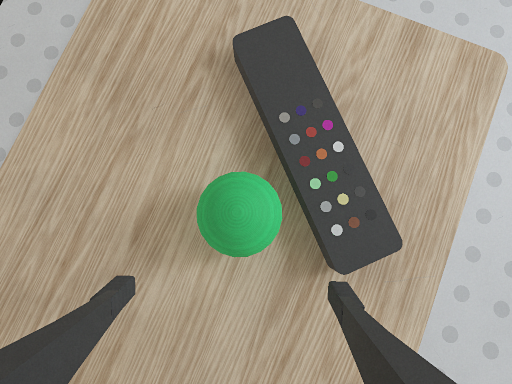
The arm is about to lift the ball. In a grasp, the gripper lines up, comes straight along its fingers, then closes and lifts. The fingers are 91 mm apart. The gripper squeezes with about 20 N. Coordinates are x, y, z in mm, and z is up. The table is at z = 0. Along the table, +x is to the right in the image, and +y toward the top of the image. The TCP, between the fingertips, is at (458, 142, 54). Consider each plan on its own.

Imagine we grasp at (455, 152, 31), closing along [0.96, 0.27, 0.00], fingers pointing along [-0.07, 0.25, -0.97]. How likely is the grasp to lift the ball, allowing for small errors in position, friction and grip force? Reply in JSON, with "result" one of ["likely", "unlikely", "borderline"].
{"result": "unlikely"}

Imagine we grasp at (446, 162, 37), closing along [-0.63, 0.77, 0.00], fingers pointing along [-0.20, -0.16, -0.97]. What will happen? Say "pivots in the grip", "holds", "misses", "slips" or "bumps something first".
slips

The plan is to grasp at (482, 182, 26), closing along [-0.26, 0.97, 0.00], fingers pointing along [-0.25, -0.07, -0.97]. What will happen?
It slips out as the fingers close.

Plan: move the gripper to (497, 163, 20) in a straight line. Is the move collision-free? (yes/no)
no

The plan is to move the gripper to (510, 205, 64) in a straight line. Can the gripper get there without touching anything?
Yes

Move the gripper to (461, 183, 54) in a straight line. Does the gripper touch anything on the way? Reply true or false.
false
